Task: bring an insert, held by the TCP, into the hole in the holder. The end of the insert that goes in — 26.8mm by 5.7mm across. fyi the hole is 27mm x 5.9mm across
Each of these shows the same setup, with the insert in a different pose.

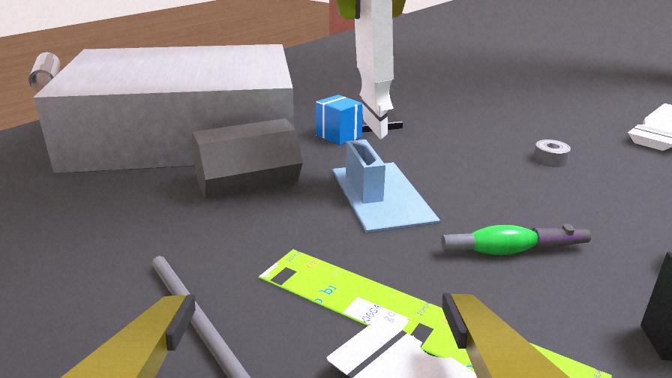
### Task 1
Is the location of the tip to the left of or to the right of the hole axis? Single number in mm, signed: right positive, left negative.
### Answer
+5.3
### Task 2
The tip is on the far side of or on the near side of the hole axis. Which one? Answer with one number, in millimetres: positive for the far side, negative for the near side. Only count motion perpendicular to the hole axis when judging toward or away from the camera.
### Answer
+5.2
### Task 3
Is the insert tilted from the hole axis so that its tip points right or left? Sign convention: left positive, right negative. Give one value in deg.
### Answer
-4.6
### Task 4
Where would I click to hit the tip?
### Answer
(376, 128)

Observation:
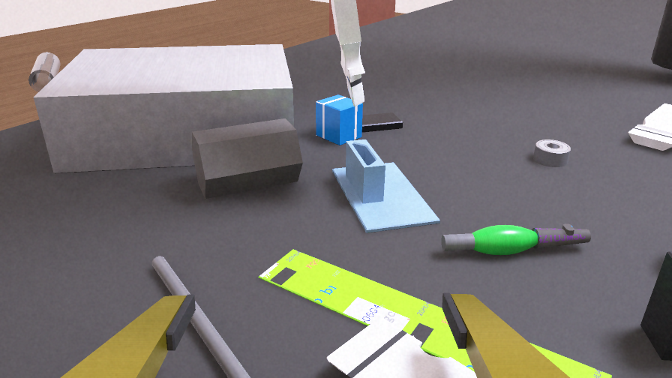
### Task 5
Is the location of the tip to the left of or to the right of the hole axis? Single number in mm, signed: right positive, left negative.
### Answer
-4.9
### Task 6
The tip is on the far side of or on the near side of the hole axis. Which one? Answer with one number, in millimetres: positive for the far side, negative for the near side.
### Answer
+1.1
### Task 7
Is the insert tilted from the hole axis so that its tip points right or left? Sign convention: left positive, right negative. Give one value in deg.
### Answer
-9.5
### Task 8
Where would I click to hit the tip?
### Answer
(356, 97)

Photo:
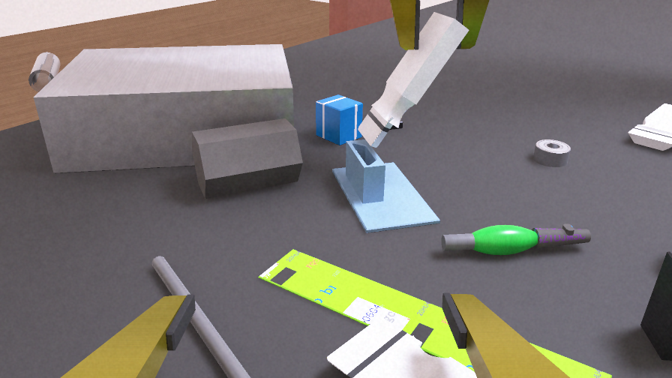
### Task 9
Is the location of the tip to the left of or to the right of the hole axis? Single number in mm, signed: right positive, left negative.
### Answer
+1.2
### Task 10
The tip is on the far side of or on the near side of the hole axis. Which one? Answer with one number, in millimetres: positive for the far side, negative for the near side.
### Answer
+8.1
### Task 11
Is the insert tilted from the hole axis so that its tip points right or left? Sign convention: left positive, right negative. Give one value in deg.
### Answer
+32.4
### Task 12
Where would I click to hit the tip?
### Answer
(367, 139)

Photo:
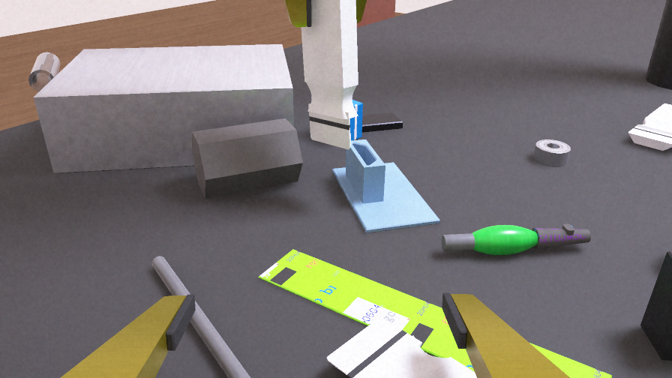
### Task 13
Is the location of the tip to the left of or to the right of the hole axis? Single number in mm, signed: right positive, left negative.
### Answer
-15.2
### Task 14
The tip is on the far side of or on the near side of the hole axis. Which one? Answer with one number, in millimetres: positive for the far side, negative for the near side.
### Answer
-10.7
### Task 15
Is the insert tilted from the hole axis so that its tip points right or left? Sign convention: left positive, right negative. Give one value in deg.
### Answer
-3.2
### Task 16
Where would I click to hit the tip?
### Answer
(333, 143)

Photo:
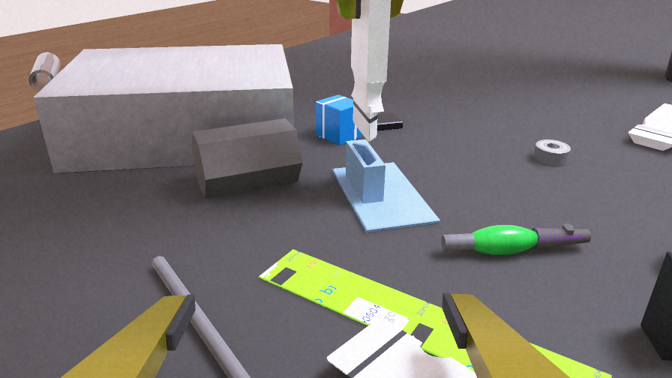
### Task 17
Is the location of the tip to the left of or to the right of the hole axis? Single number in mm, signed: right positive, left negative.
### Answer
0.0
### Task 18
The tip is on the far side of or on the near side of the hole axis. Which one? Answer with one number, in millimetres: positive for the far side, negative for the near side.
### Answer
0.0
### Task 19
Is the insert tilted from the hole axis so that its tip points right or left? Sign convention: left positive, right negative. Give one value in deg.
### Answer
0.0
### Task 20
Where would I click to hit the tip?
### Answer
(365, 131)

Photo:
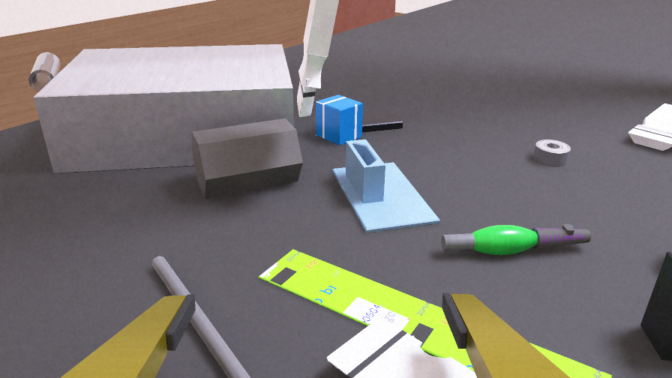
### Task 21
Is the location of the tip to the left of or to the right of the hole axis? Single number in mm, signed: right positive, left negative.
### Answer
-29.5
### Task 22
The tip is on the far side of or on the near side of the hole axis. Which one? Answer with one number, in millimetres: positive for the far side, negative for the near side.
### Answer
-5.3
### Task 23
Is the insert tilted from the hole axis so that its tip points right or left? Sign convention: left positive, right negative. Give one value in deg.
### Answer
+11.1
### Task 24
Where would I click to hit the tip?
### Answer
(303, 108)

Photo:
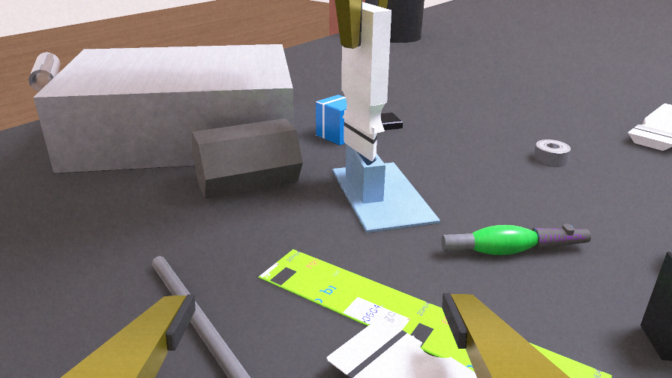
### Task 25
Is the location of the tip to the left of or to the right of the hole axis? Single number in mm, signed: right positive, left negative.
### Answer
-1.4
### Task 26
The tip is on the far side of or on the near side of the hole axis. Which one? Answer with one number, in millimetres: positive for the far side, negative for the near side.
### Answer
+1.8
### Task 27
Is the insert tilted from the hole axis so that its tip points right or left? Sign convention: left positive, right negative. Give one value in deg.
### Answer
-0.4
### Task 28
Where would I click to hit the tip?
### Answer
(362, 150)

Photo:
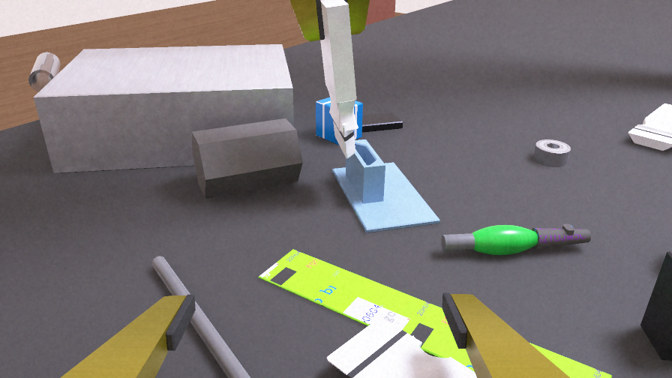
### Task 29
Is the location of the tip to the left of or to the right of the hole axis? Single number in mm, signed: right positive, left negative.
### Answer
-9.4
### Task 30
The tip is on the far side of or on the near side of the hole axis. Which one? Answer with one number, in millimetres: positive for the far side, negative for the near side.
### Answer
-2.8
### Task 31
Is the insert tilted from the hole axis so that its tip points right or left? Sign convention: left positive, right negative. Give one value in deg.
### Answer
-6.1
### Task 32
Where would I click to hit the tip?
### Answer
(346, 146)
